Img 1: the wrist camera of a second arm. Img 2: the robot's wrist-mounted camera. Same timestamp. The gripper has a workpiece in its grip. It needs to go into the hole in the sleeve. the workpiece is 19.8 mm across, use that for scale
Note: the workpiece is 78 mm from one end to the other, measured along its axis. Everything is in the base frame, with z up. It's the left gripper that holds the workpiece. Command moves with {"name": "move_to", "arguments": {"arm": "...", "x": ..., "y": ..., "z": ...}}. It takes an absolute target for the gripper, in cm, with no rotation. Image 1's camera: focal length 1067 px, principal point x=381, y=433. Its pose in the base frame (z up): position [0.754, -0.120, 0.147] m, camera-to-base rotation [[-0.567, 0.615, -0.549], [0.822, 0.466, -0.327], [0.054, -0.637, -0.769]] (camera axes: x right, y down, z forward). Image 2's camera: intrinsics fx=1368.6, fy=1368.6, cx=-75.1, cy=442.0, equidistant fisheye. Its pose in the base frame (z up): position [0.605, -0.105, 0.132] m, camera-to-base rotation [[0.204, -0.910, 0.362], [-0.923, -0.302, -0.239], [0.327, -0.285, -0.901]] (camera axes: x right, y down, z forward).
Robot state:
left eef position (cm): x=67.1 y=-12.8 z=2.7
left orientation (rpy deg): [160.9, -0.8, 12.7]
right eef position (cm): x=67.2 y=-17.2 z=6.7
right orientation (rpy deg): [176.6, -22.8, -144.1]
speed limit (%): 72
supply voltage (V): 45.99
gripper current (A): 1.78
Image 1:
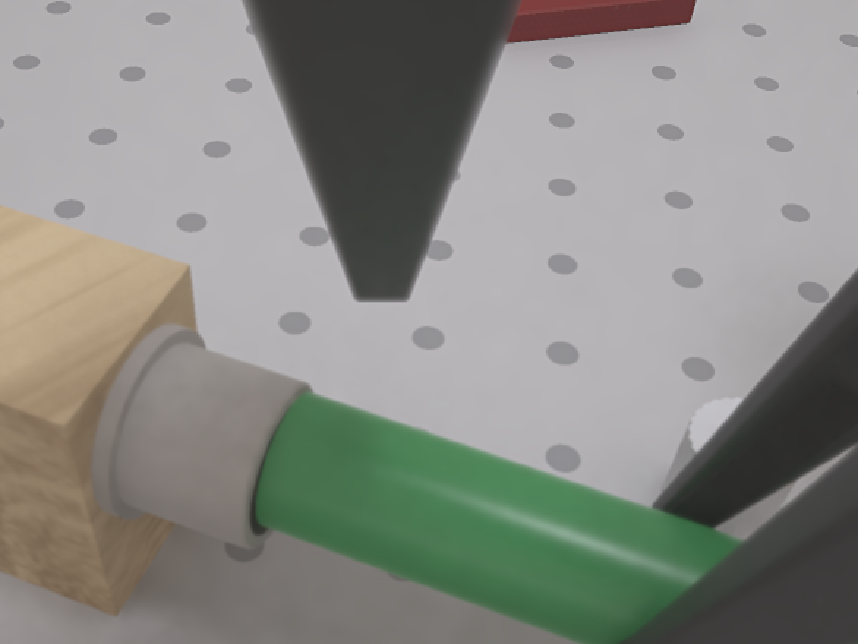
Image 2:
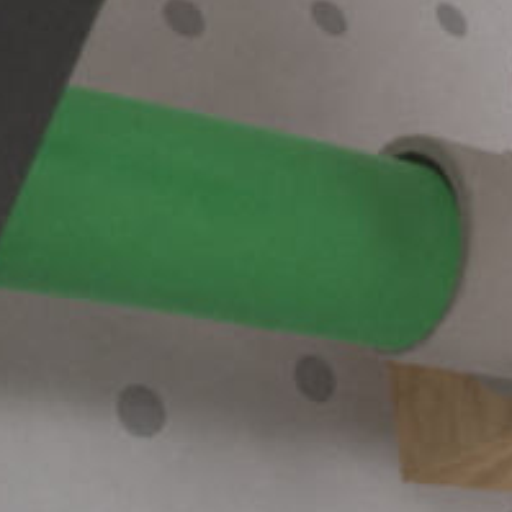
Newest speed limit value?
72%
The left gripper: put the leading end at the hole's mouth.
{"name": "move_to", "arguments": {"arm": "left", "x": 67.2, "y": -12.8, "z": 2.7}}
